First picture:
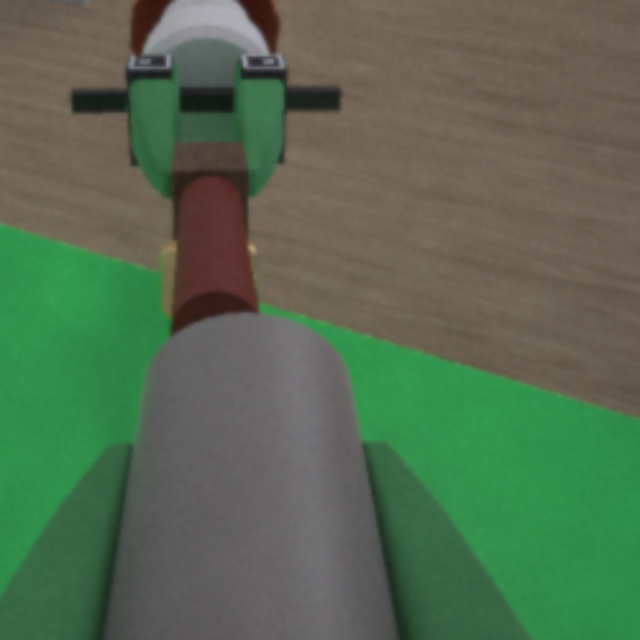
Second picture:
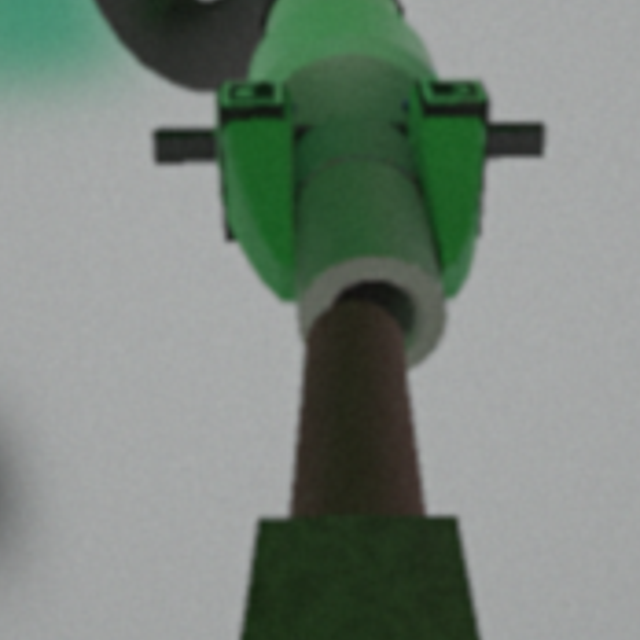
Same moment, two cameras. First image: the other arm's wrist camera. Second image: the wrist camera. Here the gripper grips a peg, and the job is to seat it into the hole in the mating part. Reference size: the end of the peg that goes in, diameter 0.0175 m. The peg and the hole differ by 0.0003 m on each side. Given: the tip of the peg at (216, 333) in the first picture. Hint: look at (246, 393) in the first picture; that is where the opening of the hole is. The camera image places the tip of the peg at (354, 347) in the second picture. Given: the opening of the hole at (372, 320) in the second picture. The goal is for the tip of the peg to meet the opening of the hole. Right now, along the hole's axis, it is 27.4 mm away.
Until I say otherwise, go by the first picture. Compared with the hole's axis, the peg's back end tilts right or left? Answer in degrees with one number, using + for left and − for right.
3
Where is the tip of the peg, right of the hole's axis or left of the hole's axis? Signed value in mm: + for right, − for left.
-5.2
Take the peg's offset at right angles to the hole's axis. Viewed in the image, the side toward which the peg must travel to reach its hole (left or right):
Right
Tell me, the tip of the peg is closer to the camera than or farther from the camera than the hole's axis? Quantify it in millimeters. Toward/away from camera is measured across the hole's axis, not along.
12.7 mm farther
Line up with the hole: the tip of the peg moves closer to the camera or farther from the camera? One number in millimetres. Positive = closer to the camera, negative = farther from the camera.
12.7
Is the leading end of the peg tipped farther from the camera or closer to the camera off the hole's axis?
Closer
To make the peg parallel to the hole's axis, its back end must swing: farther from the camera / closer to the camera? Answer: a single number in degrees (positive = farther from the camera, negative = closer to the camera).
-13
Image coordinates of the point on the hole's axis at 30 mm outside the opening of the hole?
(244, 270)
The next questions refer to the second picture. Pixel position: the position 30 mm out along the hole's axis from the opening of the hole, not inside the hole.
(385, 412)
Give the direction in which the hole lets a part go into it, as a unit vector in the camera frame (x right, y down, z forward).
[-0.03, -0.46, 0.89]
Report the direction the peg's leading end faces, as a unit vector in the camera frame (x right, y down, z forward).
[0.03, -0.26, 0.96]
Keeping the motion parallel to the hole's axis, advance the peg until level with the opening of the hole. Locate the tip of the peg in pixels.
(346, 268)
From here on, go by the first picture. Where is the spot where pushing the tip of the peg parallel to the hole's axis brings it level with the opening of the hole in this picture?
(212, 453)
